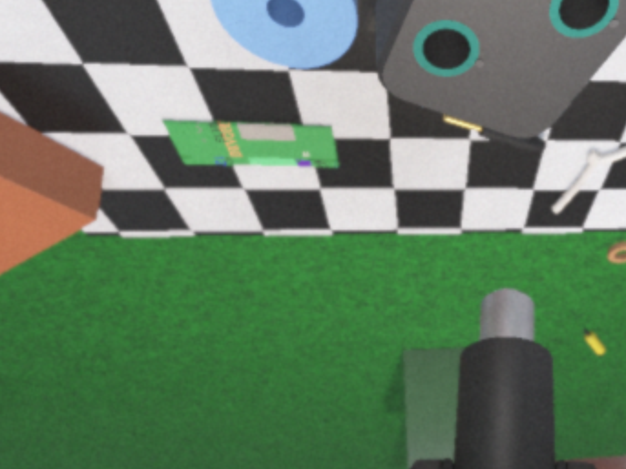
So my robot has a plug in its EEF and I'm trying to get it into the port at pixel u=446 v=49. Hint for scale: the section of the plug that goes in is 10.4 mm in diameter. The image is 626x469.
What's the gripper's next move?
Tilt the plug's tail end 6.1 deg to the right and 9.4 deg further from the camera, pivoting on its tip. Move the plug 7.8 mm to the left and 5.4 mm nearer to the camera. Then guide it straight in.
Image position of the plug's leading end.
[507, 299]
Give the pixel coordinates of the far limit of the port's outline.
[449, 69]
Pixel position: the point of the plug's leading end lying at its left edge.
[489, 299]
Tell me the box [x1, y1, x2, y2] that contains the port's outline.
[422, 28, 470, 69]
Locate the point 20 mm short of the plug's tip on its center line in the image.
[505, 390]
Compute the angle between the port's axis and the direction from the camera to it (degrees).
42.0
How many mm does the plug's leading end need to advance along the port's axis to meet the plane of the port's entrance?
59.3 mm
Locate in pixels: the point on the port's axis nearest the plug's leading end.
[465, 290]
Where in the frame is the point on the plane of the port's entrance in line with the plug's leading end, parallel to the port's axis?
[483, 66]
